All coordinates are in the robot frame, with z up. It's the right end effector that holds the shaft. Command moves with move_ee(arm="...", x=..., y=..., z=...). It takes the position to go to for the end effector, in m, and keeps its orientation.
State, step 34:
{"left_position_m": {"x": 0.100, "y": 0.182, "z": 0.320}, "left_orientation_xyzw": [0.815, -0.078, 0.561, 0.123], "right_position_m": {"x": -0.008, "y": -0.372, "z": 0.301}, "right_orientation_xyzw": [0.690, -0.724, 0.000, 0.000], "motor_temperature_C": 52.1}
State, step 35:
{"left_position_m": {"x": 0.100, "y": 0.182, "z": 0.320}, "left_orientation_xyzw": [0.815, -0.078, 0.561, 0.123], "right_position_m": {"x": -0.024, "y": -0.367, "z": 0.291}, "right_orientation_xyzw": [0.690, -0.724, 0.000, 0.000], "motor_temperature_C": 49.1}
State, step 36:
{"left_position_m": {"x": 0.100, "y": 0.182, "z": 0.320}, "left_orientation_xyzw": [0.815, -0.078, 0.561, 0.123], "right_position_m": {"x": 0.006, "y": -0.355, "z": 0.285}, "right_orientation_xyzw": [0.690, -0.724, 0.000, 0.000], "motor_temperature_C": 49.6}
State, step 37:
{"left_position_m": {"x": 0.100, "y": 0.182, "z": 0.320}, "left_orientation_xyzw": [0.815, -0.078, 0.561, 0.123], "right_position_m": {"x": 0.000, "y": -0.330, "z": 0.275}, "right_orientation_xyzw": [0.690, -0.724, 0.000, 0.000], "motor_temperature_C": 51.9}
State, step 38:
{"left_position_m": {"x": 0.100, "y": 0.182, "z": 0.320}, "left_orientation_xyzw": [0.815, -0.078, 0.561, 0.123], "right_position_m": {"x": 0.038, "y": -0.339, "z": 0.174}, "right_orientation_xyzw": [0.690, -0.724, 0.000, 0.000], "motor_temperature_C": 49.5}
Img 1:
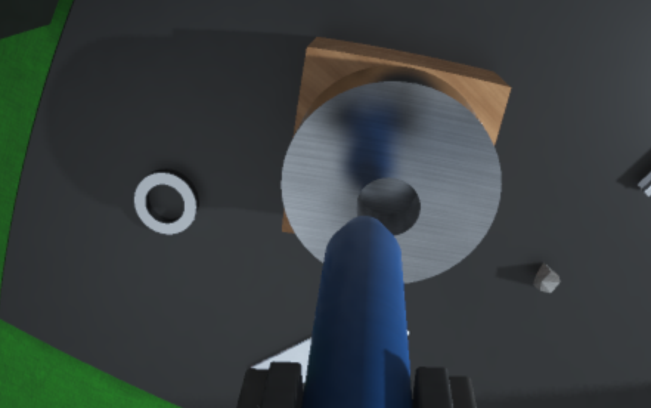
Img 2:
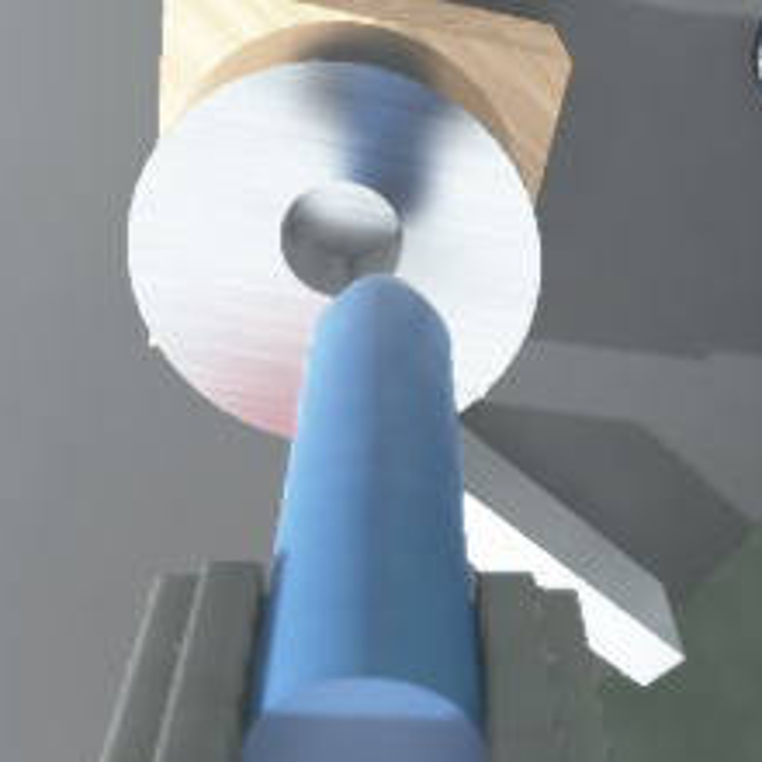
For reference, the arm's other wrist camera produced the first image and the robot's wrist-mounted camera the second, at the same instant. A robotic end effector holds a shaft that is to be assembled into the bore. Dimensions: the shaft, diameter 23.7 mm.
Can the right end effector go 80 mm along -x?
move_ee(arm="right", x=-0.042, y=-0.339, z=0.174)
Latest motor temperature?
49.5 C
